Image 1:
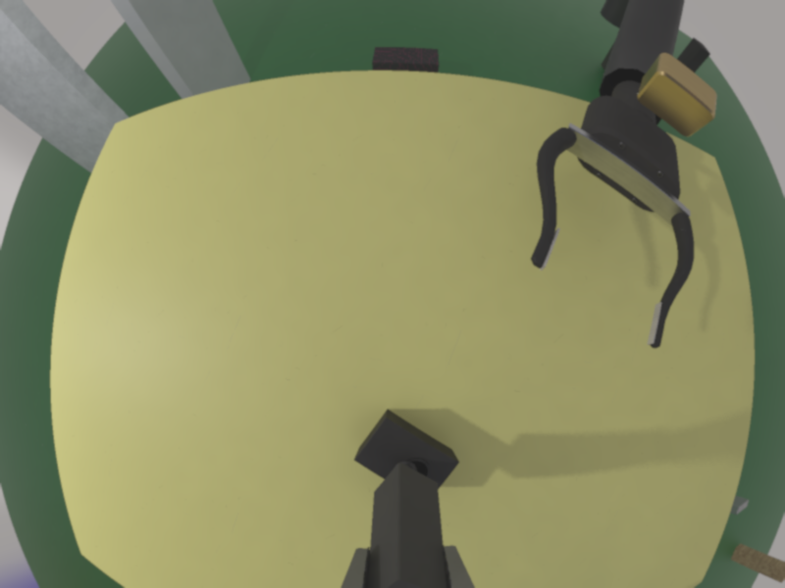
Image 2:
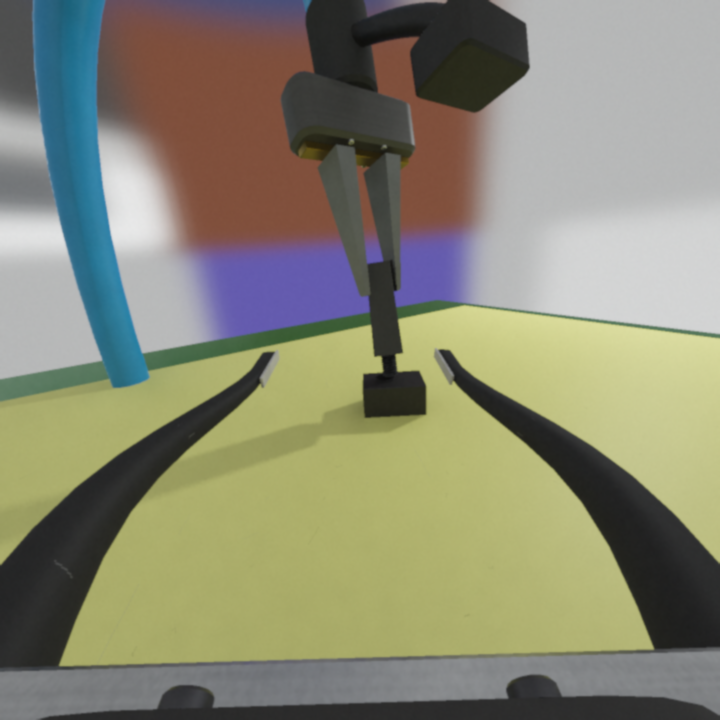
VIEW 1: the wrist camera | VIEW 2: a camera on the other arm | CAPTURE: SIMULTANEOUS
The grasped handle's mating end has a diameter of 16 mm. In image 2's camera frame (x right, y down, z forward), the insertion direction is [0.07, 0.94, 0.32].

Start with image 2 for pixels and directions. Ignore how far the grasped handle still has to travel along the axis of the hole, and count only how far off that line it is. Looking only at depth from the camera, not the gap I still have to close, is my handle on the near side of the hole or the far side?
It's on the far side.
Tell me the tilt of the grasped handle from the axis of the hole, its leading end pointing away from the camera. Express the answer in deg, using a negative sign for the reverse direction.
-6.8
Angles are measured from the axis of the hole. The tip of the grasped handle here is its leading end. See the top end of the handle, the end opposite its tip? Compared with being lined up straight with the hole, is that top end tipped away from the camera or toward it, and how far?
Away from the camera, 6.8 degrees.
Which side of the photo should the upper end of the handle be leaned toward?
The right.
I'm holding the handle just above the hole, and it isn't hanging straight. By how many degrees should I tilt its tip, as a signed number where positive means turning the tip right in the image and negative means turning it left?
-4.3°
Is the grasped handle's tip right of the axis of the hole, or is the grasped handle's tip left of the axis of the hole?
right
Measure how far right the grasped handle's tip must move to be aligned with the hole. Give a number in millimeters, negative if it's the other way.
-6.5
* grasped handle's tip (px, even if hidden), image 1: (405, 470)
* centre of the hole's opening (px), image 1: (415, 471)
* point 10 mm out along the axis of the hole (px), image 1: (416, 477)
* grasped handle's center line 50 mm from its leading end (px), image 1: (405, 514)
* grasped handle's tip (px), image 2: (390, 374)
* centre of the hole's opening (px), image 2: (384, 377)
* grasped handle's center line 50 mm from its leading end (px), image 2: (384, 326)
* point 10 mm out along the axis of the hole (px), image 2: (383, 367)
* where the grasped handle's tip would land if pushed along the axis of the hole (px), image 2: (390, 375)
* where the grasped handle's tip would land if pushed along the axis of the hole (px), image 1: (405, 469)
